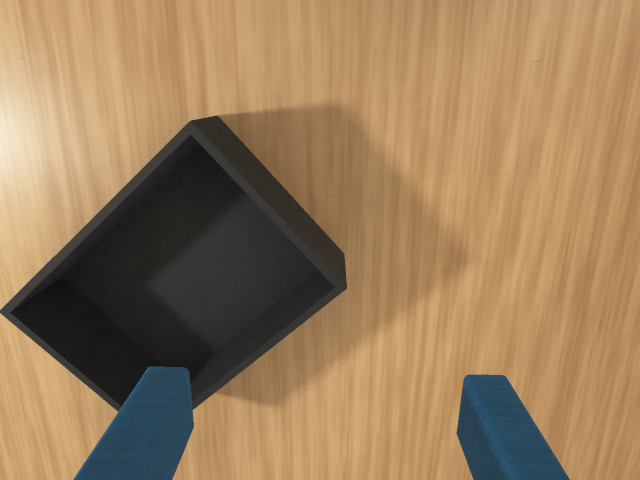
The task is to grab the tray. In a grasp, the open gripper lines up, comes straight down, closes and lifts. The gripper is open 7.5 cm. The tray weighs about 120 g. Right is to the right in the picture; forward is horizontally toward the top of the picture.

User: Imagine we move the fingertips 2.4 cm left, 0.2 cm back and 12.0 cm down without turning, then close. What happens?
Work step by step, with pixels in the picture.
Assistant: Open fingertips: [214, 257] and [353, 260]
Their height above the table: 2.0 cm
Way in: clear.
The fingers overlap it by 2.9 cm from their tips.
Width at the pads: 1.6 cm
Once gripped, the pads press on it about 20° from head-on.
Weight: about 120 g
Center of mass: [188, 275], 7.9 cm horizontally from the middle of where it's gripped
The pads can hold that.
Answer: It's held firmly, and lifts cleanly.
